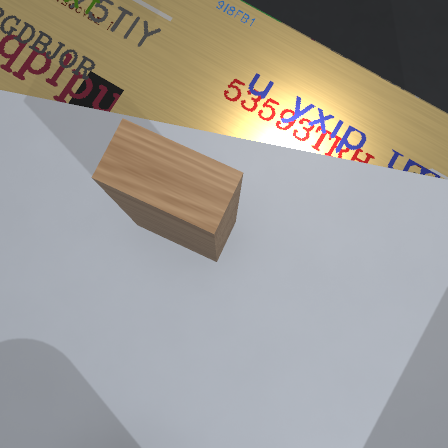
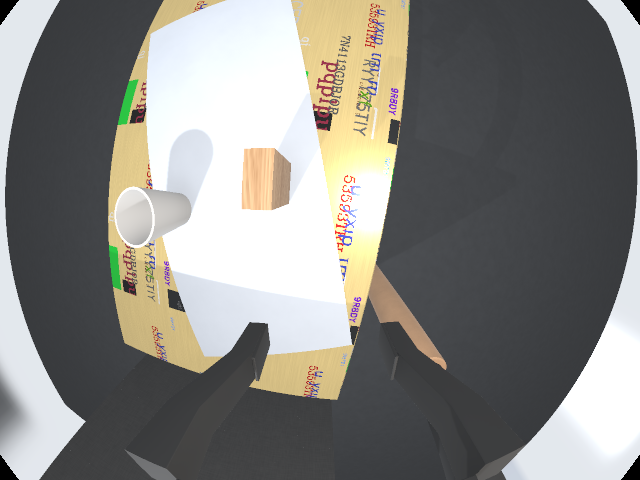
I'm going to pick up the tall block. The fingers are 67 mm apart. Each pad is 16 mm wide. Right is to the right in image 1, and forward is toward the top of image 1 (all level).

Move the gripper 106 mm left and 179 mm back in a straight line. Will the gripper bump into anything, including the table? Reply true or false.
false
